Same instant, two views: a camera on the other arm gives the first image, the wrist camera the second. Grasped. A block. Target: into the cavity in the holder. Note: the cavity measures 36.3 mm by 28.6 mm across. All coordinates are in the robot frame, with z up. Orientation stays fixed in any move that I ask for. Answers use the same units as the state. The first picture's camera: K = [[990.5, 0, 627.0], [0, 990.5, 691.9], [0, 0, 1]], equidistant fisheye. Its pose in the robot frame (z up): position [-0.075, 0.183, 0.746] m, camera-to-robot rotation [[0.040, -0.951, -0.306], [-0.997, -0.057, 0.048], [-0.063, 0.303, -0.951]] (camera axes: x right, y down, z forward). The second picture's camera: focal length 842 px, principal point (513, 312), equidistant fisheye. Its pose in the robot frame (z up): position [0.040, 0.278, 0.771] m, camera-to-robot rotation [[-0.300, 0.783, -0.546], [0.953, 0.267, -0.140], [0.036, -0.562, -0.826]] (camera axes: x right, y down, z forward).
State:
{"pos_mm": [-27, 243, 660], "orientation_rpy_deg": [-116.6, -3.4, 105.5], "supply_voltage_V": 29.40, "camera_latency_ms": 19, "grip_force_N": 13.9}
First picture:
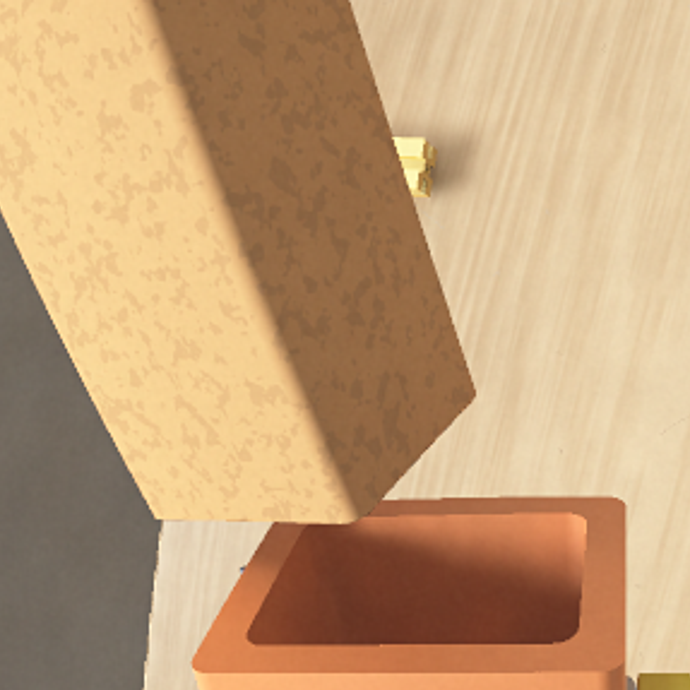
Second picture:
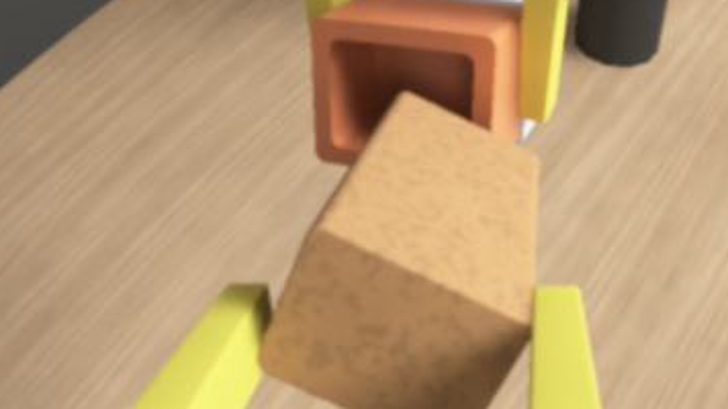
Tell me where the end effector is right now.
[-27, 243, 660]
